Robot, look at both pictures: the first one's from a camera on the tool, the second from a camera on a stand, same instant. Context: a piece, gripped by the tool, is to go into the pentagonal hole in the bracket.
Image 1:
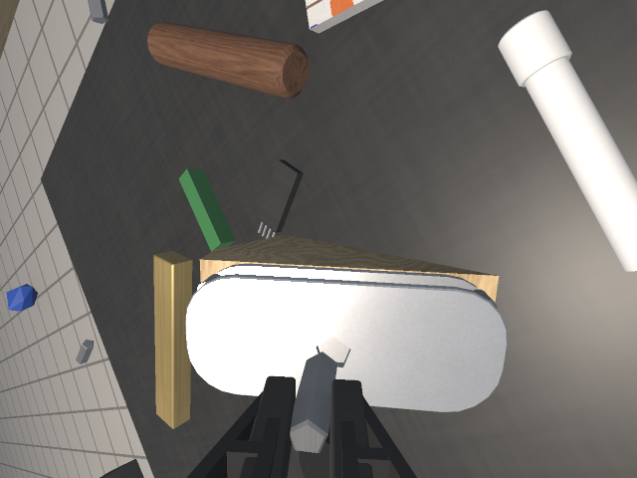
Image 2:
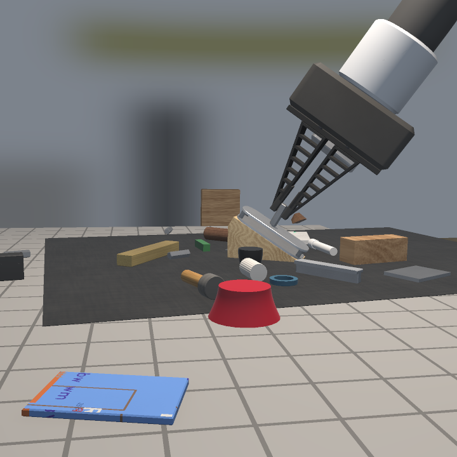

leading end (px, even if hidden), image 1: (322, 364)
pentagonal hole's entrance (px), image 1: (333, 353)
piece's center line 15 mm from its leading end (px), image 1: (314, 401)
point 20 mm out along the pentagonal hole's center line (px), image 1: (327, 399)
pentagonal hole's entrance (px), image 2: (274, 226)
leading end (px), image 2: (272, 224)
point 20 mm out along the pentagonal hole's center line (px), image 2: (284, 211)
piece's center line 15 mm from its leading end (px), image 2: (279, 213)
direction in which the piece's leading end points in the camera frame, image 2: [-0.47, 0.83, 0.30]
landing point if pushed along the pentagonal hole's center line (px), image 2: (271, 225)
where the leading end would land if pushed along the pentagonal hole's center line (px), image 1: (322, 361)

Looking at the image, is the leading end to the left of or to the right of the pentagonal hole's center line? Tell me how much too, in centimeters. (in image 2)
0.31 cm left

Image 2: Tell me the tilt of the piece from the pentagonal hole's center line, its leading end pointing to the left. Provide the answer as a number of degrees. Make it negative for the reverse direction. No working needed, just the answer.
-2

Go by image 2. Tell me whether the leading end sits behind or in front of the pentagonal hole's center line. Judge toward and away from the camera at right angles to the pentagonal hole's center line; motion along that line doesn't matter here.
in front

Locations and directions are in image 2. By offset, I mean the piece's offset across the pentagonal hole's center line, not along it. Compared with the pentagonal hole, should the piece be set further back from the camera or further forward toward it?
Further back

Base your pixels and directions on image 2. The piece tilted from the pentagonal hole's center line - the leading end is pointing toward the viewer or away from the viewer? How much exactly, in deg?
2° away

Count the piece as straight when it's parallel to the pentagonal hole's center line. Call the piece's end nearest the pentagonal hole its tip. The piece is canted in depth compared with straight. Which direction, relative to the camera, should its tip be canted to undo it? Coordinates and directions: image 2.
Toward the camera

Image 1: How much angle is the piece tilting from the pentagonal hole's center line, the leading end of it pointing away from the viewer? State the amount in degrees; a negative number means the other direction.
-3

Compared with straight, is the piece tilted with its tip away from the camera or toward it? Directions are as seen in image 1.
It's tilted with its tip toward the camera.

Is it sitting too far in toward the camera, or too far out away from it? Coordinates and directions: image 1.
Too far out away from it

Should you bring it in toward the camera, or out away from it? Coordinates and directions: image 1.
In toward the camera
